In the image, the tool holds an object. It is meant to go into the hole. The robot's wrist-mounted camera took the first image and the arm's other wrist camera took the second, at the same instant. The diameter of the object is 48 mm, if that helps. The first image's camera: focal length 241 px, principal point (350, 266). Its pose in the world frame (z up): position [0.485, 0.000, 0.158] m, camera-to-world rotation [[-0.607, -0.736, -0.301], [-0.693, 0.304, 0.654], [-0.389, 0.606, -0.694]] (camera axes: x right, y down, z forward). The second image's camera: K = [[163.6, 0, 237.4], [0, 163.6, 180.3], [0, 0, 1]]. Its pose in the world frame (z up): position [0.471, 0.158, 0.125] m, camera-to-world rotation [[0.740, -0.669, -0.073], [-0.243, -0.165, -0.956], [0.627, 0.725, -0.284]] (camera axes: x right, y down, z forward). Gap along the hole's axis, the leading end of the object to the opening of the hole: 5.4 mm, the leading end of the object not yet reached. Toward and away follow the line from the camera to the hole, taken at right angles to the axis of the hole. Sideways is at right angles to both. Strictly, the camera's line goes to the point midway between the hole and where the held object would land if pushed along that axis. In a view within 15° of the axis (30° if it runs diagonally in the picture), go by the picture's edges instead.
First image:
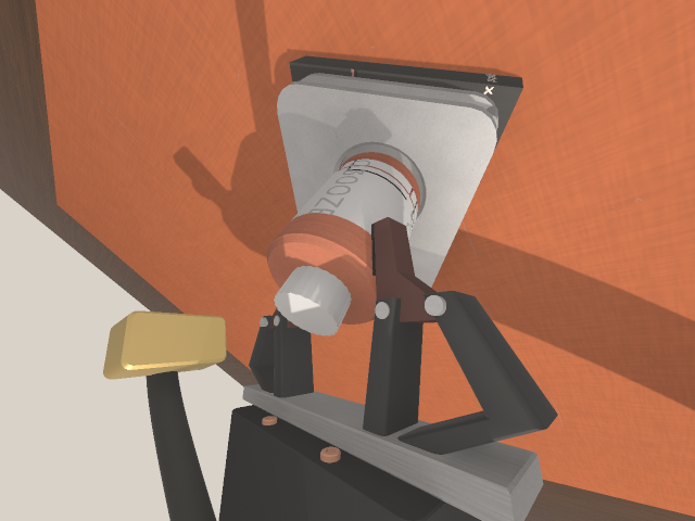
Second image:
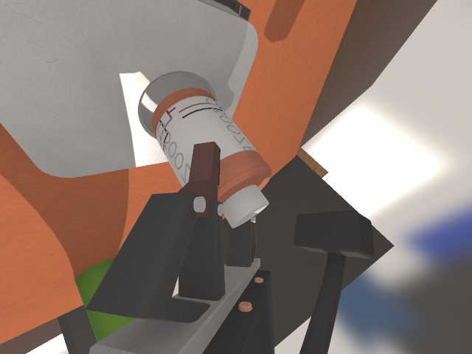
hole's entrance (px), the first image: (376, 192)
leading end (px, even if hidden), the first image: (375, 196)
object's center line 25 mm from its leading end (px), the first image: (360, 222)
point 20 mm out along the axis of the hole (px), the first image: (363, 213)
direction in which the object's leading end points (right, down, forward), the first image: [0.37, -0.69, 0.62]
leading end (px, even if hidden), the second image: (187, 120)
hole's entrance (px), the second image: (182, 113)
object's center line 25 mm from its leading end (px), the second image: (203, 145)
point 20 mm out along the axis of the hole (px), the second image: (194, 132)
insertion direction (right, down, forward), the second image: [-0.52, -0.77, 0.37]
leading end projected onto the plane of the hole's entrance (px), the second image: (183, 115)
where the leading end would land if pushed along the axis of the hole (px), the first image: (379, 191)
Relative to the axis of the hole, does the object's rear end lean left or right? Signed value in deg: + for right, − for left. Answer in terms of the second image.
1
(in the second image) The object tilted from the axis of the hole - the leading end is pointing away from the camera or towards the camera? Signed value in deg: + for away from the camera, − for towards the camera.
-3
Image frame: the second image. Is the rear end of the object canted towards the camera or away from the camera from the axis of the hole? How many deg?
3° away
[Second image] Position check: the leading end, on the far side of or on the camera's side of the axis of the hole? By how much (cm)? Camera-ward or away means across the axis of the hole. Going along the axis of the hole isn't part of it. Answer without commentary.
0.21 cm to the far side
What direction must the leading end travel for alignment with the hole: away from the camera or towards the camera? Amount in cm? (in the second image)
0.21 cm towards
